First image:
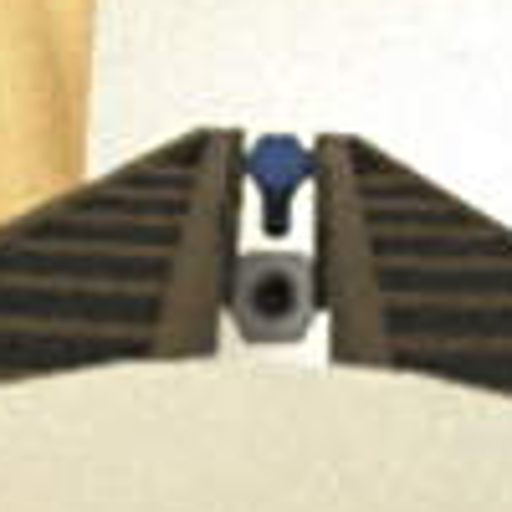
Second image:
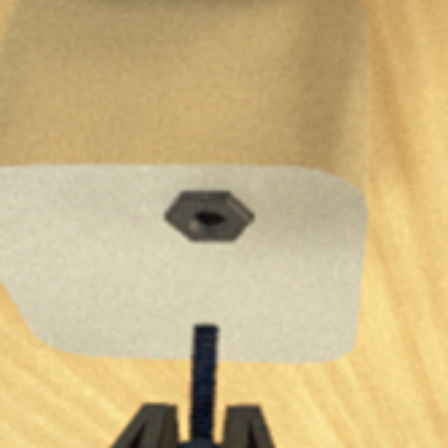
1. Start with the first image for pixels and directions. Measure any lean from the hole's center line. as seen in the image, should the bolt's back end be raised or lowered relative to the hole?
it should be lowered.
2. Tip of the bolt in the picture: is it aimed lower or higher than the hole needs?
lower
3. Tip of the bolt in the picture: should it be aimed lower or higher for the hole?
higher
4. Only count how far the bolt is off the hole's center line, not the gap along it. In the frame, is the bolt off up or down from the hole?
up
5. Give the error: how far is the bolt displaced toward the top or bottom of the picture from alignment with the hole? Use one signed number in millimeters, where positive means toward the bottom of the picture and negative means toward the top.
-5.4 mm
